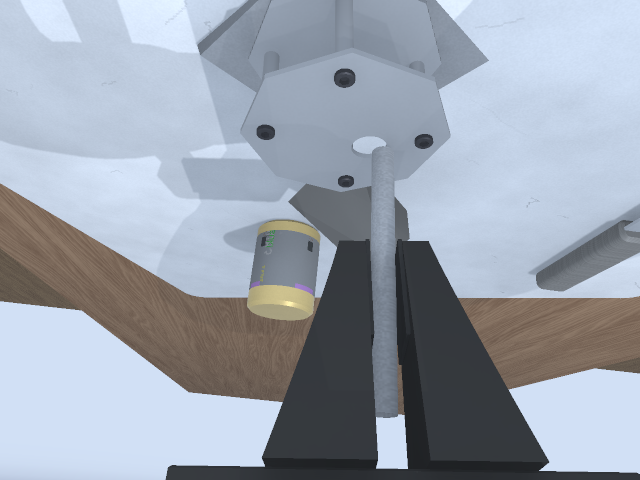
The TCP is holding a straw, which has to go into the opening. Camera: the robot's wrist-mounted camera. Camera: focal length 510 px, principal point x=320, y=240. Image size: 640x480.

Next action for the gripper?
Swing the straw's rear end 2° right, pivoting on its leading end. Move the straw 4.1 mm left. Then slide it straight in.
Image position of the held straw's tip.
x=382, y=153
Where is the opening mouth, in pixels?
x=369, y=147
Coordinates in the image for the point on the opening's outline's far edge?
x=369, y=158
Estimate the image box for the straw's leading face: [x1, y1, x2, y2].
[371, 146, 393, 159]
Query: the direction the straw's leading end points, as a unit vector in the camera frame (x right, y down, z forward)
[0.06, -0.88, 0.48]
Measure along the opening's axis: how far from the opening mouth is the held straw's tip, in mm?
2.2 mm
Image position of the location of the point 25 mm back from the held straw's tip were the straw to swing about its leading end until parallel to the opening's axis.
x=386, y=224
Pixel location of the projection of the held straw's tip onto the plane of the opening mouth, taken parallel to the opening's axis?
x=382, y=147
